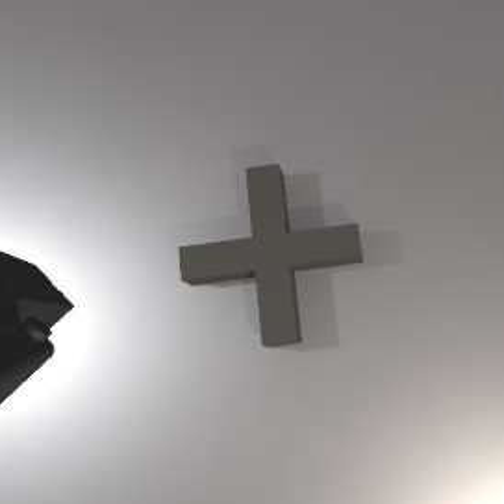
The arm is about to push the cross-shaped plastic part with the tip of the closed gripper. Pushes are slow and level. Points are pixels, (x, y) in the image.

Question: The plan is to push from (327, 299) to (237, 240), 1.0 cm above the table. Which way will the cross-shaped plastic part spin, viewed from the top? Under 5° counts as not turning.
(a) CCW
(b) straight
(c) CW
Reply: c
